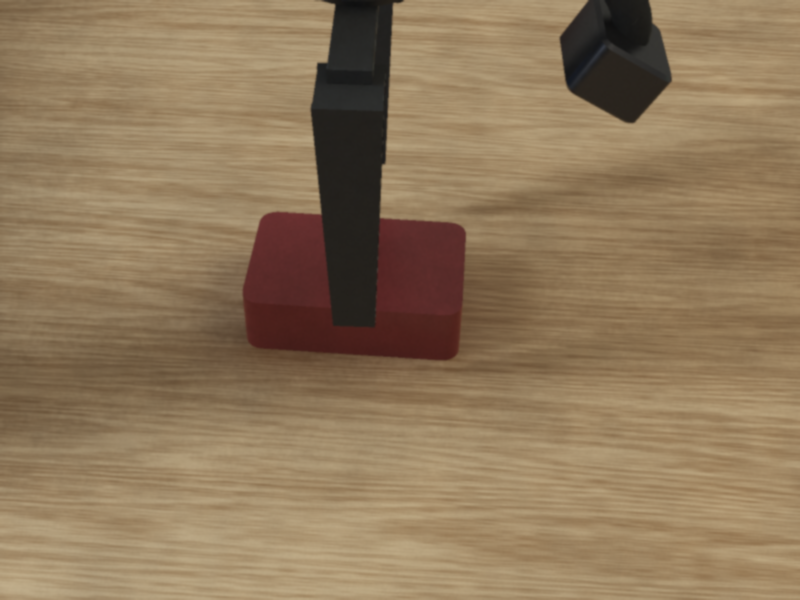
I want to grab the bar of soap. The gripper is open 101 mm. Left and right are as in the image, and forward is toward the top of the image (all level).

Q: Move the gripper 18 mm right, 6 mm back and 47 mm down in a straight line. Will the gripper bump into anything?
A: Yes
